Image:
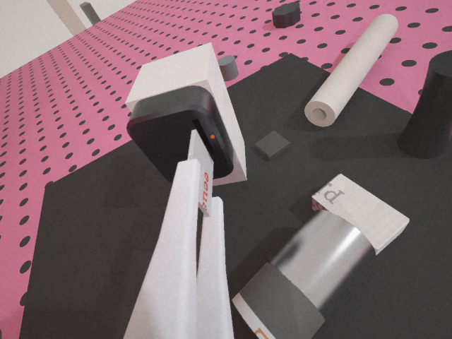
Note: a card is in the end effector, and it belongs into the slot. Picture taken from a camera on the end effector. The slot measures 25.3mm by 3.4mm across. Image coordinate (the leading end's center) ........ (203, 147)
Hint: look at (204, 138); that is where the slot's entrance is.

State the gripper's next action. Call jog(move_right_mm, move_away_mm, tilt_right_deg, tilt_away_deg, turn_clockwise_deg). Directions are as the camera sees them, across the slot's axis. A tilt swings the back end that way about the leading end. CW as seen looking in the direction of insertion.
jog(0.0, 0.0, 0, 0, 0)
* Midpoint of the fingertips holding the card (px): (203, 183)
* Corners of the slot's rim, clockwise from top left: (191, 120), (197, 118), (215, 153), (209, 155)
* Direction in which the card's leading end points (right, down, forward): [0.01, -0.79, 0.62]
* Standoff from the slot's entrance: 6.4 mm
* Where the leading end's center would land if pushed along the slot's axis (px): (204, 138)
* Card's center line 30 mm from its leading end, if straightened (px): (198, 199)
